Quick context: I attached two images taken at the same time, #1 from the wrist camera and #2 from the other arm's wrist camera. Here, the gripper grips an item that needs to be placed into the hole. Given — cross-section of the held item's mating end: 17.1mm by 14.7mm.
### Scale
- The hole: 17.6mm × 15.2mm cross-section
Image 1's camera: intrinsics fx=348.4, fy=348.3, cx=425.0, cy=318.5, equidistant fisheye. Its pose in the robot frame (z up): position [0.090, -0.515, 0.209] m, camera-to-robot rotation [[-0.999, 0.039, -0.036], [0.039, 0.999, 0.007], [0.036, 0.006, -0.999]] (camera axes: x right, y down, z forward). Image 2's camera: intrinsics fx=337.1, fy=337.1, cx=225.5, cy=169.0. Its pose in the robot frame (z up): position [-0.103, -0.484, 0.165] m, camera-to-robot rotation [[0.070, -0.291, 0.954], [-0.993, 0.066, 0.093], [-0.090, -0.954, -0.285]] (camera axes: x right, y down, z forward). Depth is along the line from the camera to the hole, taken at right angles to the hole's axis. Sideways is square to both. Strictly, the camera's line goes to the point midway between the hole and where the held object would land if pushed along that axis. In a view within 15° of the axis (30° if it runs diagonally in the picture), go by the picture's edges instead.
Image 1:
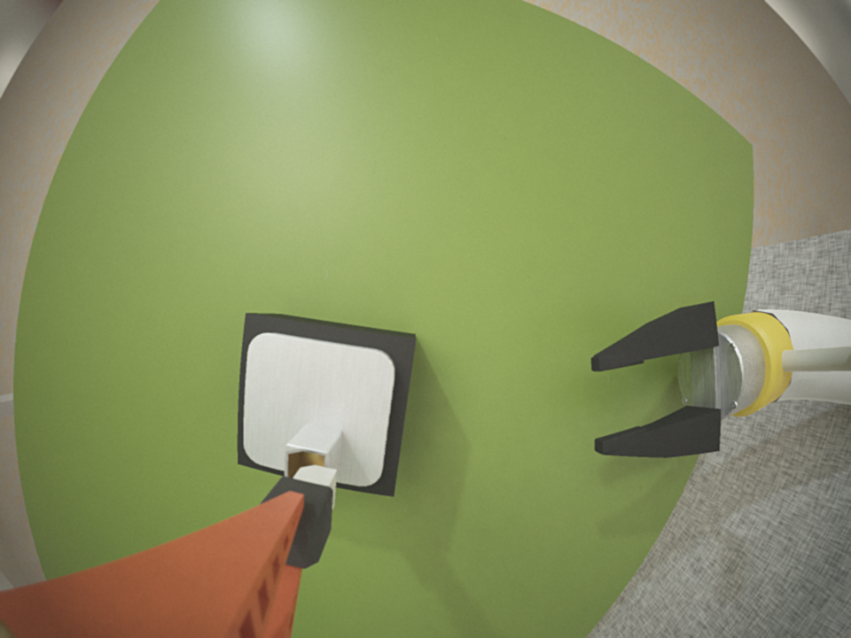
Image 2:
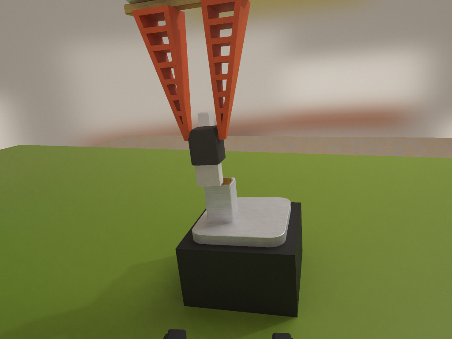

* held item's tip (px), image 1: [317, 484]
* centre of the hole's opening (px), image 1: [305, 471]
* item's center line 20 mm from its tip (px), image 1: [303, 509]
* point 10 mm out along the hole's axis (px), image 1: [298, 482]
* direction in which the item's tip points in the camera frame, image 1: [-0.02, -0.03, 1.00]
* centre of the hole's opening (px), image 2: [219, 181]
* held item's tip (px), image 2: [211, 183]
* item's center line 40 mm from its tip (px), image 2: [205, 129]
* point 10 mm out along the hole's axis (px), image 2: [218, 168]
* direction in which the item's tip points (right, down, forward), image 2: [0.11, 0.96, 0.27]
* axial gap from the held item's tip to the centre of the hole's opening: 0.4 mm
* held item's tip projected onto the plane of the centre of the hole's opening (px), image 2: [211, 183]
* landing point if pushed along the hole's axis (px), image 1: [318, 483]
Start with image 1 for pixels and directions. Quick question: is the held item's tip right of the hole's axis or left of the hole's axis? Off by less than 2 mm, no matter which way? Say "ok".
right
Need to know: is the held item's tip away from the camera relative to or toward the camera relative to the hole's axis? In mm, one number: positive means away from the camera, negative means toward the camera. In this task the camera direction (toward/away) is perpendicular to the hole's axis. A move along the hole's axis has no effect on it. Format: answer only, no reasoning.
1.9
